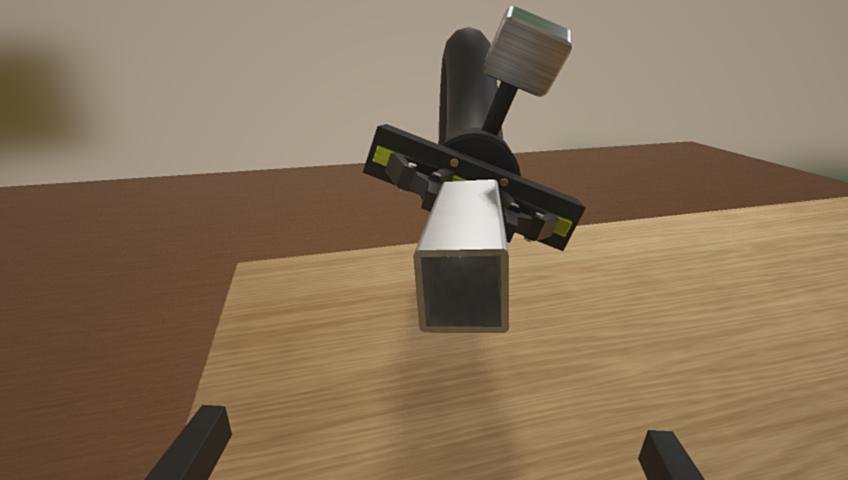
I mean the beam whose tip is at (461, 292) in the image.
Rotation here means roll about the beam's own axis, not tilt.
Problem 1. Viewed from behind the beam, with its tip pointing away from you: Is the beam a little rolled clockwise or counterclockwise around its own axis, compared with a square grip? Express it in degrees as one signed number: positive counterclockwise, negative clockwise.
-24
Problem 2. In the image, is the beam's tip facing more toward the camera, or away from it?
toward
